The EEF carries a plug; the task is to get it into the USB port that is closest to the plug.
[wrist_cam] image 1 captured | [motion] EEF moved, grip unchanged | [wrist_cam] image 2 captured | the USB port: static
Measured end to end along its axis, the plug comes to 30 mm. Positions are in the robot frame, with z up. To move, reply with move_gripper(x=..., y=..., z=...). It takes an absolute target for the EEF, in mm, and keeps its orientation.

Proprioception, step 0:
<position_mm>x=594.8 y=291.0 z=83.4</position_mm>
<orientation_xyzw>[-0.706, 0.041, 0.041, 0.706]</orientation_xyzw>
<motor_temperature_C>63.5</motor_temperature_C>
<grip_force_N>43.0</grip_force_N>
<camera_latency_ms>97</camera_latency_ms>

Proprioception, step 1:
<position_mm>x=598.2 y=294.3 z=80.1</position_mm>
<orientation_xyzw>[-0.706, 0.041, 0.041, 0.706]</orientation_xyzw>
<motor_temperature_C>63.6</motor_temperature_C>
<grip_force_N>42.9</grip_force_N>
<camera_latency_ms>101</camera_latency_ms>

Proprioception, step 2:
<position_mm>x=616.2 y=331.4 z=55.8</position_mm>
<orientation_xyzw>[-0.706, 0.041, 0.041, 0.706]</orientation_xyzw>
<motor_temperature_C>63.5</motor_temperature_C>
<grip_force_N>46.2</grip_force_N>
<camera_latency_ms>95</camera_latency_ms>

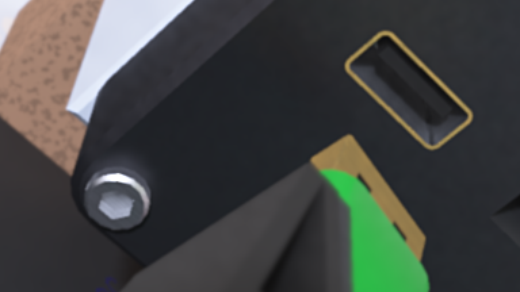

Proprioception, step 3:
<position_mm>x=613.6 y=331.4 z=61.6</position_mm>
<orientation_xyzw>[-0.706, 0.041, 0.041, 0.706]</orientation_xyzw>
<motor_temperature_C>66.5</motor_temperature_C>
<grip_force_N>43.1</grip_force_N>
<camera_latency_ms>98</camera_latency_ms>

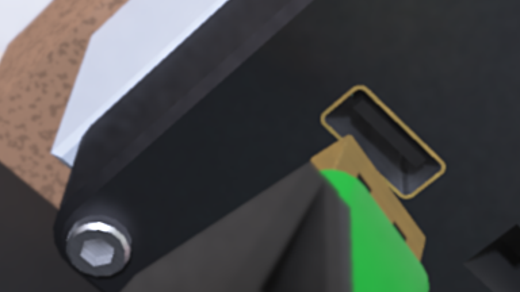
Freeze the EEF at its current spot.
move_gripper(x=613.6, y=331.4, z=61.6)
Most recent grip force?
43.1 N
